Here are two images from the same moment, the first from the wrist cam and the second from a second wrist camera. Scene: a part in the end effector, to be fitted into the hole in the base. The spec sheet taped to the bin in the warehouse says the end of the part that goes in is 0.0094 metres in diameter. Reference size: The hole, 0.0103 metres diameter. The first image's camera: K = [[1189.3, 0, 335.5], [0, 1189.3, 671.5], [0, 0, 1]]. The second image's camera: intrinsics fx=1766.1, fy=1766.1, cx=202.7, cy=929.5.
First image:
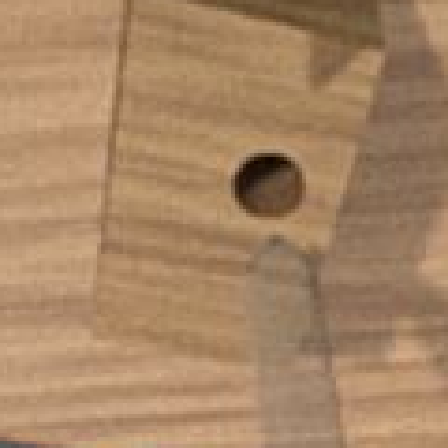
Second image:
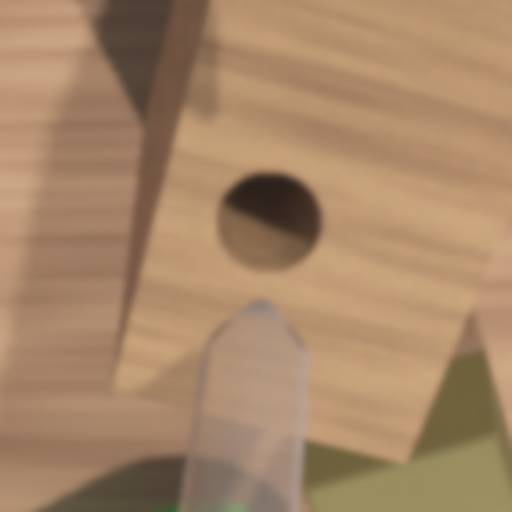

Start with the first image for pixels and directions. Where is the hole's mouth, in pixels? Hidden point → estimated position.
[269, 186]

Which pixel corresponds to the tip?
[275, 243]

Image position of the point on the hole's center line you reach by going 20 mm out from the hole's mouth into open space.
[273, 273]

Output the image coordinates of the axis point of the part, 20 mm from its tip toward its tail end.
[288, 336]

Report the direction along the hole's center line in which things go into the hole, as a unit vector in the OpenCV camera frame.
[-0.06, -0.81, 0.59]

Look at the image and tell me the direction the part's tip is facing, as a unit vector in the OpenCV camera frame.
[-0.11, -0.79, 0.60]

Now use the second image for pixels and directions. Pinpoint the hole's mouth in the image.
[269, 222]

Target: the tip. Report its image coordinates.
[261, 310]

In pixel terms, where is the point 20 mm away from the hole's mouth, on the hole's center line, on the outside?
[266, 337]

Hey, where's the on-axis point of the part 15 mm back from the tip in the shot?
[250, 407]

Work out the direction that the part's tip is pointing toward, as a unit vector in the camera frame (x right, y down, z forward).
[0.08, -0.77, 0.63]

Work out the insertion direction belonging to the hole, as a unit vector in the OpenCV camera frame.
[0.03, -0.76, 0.65]

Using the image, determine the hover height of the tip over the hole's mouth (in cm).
1.4 cm

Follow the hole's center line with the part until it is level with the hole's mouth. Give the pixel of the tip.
[263, 229]

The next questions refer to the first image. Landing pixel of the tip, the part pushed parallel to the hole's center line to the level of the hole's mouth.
[272, 182]

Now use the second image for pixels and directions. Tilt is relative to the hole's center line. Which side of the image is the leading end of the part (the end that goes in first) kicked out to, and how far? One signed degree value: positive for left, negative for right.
-3°

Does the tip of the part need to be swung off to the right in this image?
No.

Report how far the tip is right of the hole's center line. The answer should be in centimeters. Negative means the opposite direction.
-0.1

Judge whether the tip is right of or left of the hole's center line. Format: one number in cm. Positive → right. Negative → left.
-0.1

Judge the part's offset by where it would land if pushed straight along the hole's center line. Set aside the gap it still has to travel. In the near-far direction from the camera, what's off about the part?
It's too far from the camera.

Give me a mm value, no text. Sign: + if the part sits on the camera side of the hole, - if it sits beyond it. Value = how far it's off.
-1
